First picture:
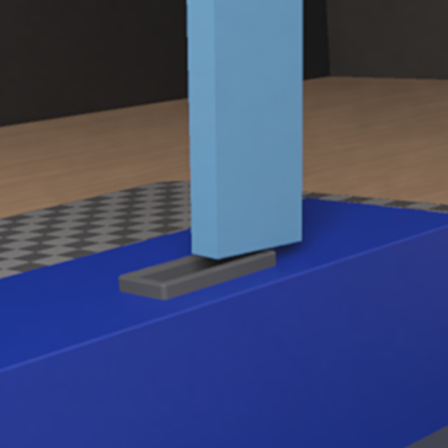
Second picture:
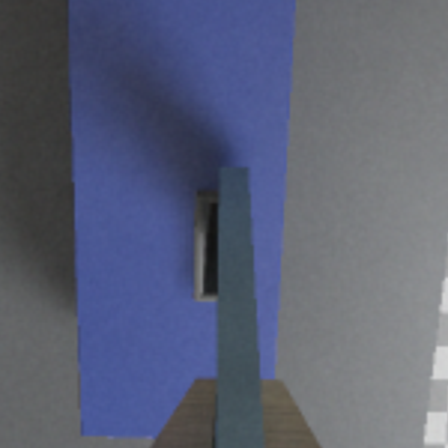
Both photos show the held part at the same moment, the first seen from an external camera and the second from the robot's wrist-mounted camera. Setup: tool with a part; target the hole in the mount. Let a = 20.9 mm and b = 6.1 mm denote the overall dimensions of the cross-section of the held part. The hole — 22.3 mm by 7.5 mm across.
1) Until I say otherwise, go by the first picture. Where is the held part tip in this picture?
[248, 247]
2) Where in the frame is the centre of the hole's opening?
[198, 262]
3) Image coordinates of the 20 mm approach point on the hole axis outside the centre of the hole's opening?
[189, 144]
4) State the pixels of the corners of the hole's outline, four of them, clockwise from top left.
[133, 274], [230, 247], [260, 251], [164, 280]
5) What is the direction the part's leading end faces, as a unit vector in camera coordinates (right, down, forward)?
[0.00, 0.97, 0.23]
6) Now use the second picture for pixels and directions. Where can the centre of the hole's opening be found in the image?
[221, 250]
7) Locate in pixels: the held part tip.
[233, 213]
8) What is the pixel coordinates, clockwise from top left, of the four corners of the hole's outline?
[204, 203], [240, 205], [237, 295], [202, 294]
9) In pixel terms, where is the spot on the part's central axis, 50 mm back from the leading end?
[235, 339]
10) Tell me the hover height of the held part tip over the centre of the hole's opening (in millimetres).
0.8 mm
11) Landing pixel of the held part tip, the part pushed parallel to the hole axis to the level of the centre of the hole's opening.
[233, 211]
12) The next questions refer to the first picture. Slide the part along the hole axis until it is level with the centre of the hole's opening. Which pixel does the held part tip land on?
[248, 252]
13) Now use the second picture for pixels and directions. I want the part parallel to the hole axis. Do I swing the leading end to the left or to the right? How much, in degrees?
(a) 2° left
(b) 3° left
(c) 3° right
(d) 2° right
d
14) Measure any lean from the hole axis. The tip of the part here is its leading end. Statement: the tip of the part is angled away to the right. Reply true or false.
false
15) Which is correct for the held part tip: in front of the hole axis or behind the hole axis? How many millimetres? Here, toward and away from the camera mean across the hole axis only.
In front, 9.7 mm
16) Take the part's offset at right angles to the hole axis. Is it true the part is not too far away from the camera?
Yes
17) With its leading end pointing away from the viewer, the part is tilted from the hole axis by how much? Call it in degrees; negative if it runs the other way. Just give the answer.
3
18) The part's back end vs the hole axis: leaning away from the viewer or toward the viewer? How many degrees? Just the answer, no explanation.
Toward, 3°
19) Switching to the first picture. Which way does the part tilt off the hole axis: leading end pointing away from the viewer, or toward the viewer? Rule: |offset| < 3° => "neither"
neither
